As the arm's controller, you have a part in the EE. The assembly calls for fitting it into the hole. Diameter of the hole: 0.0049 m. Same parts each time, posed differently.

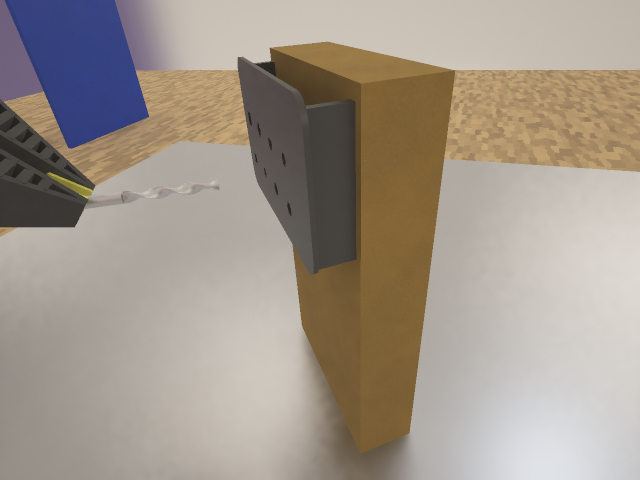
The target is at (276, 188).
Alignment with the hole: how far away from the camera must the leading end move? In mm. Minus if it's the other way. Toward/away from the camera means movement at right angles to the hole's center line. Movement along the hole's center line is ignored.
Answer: -6.7
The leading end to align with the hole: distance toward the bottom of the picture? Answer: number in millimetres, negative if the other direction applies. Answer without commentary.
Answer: 5.7
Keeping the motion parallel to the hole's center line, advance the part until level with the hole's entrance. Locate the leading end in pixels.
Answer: (269, 174)
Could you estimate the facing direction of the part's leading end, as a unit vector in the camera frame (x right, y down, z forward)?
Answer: [0.96, -0.17, 0.22]

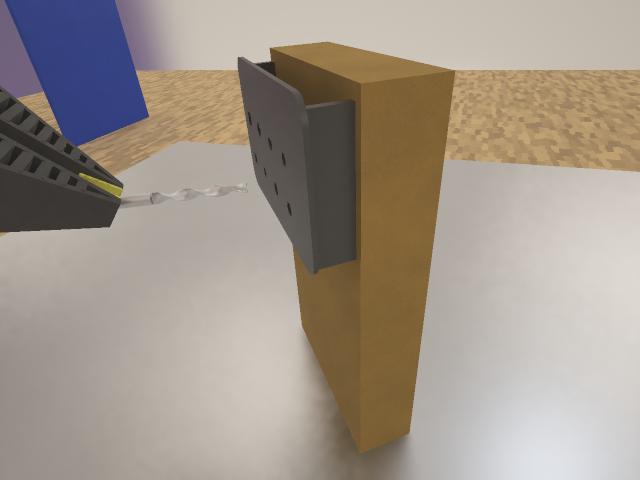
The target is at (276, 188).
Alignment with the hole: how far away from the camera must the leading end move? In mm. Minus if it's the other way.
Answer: 1.2
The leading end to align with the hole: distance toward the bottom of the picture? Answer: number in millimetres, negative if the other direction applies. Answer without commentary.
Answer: 2.8
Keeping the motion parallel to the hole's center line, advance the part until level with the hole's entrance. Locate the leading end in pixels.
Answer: (275, 181)
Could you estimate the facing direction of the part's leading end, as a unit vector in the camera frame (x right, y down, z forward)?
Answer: [0.99, -0.14, 0.09]

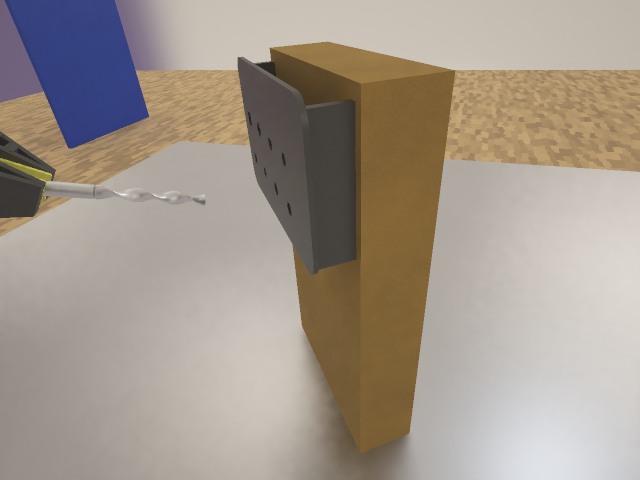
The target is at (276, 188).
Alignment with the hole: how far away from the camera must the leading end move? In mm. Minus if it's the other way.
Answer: 3.0
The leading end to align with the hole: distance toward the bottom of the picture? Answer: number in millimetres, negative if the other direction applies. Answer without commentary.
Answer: 1.1
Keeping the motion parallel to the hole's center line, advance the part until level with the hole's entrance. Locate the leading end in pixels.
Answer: (276, 185)
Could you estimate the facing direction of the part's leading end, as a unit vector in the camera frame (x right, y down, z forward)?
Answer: [0.90, 0.03, 0.43]
